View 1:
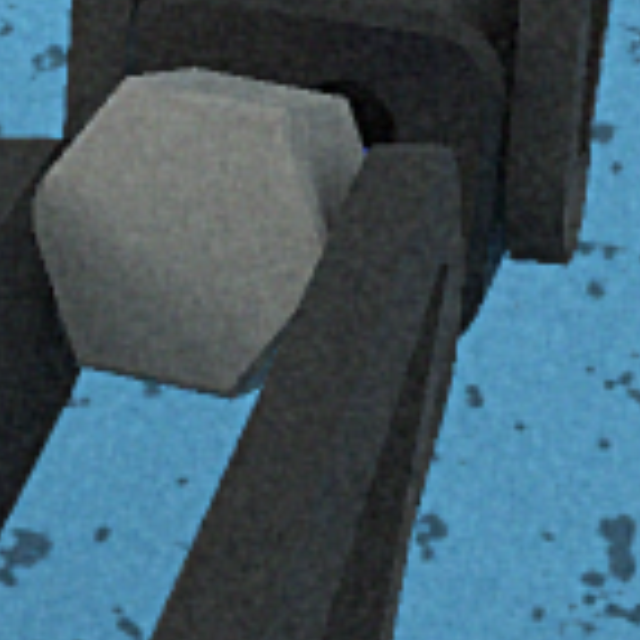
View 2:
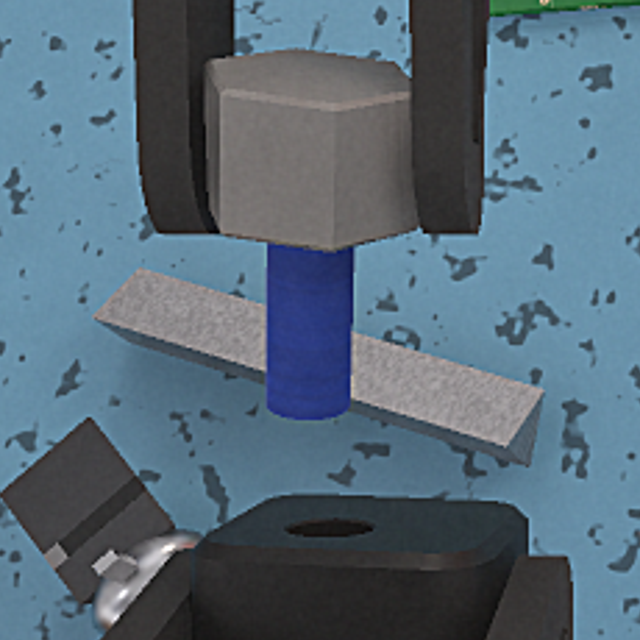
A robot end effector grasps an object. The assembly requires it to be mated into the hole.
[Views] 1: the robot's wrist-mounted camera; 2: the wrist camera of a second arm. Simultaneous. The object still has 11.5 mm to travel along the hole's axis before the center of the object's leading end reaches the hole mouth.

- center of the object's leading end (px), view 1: (332, 192)
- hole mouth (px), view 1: (340, 135)
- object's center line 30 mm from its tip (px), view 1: (180, 238)
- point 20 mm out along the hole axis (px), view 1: (273, 238)
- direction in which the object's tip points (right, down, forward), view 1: [0.14, 0.04, 0.99]
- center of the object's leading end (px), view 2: (308, 403)
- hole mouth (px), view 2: (330, 527)
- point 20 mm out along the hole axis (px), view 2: (329, 310)
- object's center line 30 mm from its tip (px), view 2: (313, 80)
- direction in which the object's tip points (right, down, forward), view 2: [-0.11, 0.92, 0.37]
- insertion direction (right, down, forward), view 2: [-0.03, 0.99, 0.13]
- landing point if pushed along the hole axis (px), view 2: (308, 527)
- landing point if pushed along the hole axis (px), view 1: (368, 136)
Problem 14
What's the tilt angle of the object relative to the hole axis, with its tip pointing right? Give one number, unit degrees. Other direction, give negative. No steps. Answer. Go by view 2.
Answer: -1.3
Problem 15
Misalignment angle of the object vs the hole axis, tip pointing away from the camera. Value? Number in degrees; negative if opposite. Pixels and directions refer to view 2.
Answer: 15.6
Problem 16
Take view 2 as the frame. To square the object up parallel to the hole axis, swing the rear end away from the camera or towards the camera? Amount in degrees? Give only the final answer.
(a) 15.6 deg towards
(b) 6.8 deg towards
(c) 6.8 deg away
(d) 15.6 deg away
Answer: d
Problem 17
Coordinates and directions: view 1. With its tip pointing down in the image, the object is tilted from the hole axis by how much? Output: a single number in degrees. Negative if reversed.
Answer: 15.0
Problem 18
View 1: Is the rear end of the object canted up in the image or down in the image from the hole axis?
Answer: up
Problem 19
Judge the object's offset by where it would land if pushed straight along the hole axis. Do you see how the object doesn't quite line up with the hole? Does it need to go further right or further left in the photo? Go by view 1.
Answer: It needs to go further left.
